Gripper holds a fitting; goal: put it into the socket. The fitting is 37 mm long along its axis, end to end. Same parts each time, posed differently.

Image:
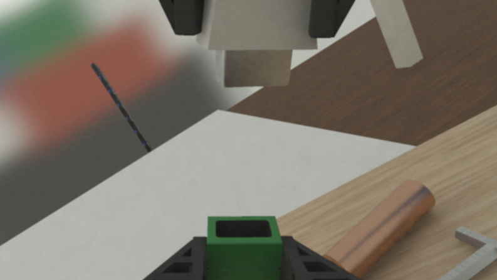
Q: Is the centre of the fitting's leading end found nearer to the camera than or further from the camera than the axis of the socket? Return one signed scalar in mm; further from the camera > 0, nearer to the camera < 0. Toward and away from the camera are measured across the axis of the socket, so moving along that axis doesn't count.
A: -7.8

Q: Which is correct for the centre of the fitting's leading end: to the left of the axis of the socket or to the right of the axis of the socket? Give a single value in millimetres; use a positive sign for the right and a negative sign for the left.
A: 0.6
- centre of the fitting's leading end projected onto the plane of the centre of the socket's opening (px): (244, 242)

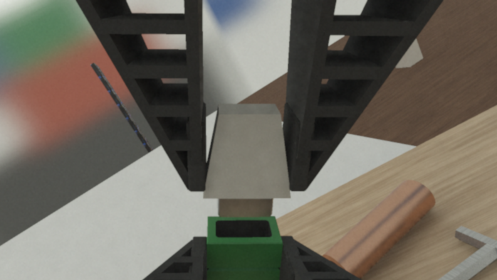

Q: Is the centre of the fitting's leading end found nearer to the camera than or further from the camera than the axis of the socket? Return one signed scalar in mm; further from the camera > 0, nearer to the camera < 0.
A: 0.0

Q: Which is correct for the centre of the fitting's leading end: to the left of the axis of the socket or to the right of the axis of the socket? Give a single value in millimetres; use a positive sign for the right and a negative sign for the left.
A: 0.0
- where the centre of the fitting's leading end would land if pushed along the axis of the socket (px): (243, 228)

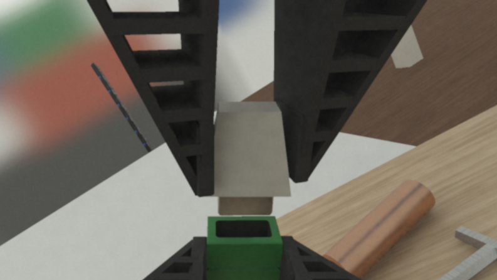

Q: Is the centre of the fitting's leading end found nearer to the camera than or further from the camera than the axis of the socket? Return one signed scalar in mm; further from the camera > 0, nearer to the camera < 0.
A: 0.0

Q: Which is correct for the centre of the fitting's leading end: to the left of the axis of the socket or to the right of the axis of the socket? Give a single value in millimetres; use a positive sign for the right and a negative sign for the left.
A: 0.0
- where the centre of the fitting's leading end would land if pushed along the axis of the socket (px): (243, 228)

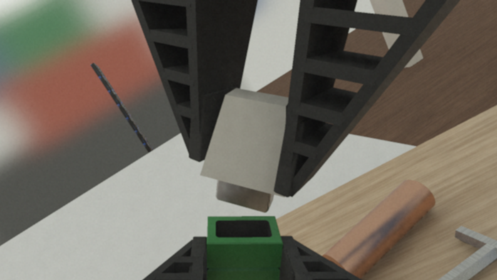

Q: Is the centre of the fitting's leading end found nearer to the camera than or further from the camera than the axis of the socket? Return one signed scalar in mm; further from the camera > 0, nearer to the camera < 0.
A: 0.4

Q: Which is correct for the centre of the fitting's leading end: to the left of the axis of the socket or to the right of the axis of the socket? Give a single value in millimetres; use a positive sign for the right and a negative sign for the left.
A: 0.0
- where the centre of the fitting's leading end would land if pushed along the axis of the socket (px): (243, 227)

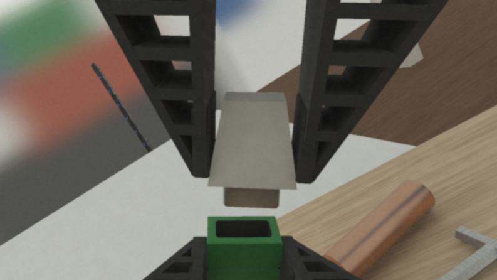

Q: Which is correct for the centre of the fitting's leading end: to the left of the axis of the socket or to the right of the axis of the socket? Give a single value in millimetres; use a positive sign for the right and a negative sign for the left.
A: 2.3
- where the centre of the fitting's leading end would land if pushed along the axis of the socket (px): (249, 228)

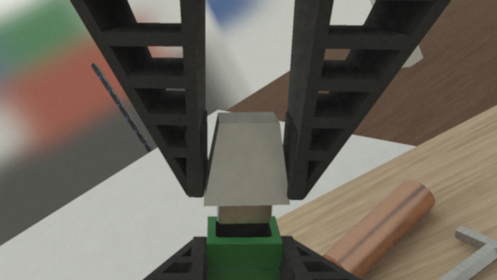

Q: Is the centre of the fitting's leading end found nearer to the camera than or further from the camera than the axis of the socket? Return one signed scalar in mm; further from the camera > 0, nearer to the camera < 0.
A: 0.5

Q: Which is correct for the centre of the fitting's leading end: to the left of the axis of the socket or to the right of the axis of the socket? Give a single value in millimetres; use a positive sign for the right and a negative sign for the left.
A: -0.1
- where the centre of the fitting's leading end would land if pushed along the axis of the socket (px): (242, 227)

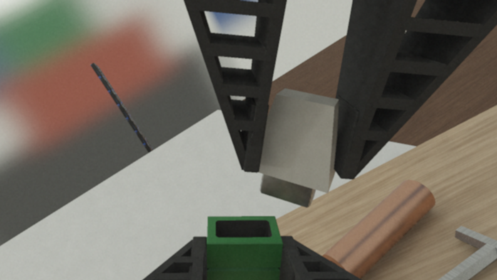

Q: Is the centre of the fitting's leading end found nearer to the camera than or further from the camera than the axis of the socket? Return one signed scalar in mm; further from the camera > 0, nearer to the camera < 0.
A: 8.9

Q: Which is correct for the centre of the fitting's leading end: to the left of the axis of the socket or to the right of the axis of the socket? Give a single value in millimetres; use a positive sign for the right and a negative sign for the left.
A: 14.8
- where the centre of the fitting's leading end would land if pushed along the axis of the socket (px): (284, 218)

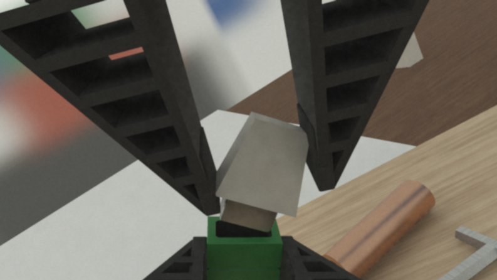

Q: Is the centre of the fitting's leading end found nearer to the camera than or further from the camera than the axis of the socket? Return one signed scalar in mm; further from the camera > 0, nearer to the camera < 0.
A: -0.5

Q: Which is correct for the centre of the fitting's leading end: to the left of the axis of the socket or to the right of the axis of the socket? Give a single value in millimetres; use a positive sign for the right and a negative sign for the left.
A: 0.1
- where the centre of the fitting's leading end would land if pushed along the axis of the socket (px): (243, 229)
